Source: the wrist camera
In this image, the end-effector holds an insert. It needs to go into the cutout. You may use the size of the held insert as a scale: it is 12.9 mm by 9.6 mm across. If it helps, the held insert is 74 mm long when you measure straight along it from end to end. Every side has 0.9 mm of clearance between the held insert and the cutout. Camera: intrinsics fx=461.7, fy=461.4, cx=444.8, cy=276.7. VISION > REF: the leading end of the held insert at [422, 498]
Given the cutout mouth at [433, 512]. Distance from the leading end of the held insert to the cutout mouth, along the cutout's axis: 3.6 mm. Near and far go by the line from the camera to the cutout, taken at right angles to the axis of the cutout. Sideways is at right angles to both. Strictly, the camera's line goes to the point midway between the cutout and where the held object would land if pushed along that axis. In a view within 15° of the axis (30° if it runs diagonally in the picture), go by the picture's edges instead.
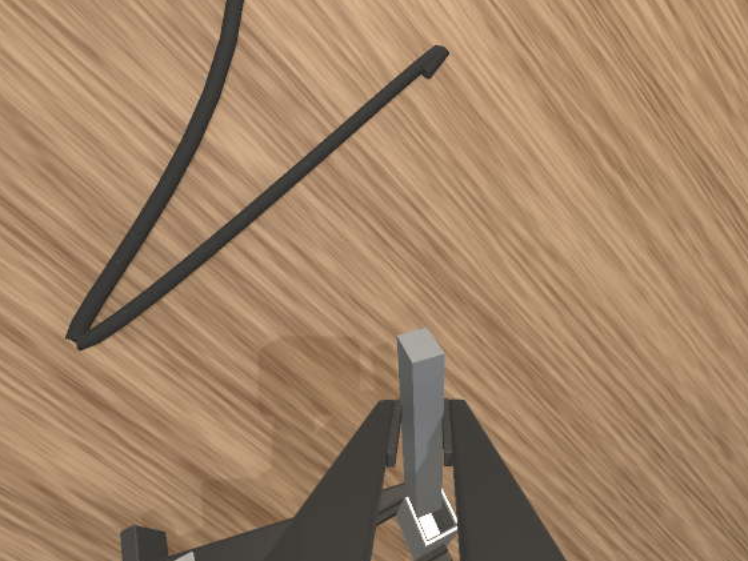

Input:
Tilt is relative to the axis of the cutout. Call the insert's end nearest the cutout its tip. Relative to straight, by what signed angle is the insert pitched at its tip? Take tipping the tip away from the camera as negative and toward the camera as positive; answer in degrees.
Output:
+6°

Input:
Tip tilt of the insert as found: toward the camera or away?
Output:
As found, the tip is tilted 6° toward the camera.

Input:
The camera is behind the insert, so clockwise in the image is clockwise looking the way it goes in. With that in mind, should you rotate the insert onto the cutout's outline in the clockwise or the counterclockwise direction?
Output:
Rotate it in the counterclockwise direction.

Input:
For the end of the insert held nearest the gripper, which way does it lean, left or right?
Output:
left

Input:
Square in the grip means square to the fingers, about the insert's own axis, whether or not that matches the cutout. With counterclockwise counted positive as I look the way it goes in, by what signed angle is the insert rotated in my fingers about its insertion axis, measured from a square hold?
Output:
23°

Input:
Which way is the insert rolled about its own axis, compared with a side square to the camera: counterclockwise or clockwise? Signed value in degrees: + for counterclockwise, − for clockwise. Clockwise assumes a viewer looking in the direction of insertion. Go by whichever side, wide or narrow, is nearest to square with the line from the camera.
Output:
21

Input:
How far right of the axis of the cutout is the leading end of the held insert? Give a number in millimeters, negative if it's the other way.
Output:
-5.8

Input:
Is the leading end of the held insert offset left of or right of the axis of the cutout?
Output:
left

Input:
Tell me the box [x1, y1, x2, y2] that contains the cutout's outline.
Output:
[411, 487, 455, 539]

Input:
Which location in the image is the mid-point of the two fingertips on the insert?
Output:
[422, 404]

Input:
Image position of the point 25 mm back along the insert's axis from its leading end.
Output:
[422, 454]

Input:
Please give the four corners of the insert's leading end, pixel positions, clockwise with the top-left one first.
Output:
[404, 488], [428, 479], [441, 508], [417, 518]

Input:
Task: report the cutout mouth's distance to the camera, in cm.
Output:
19.3 cm

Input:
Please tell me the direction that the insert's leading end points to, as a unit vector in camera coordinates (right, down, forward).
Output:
[-0.01, 0.85, 0.53]

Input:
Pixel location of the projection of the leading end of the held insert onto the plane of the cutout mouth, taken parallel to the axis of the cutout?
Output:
[421, 501]

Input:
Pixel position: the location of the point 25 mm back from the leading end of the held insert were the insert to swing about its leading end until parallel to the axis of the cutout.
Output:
[437, 472]
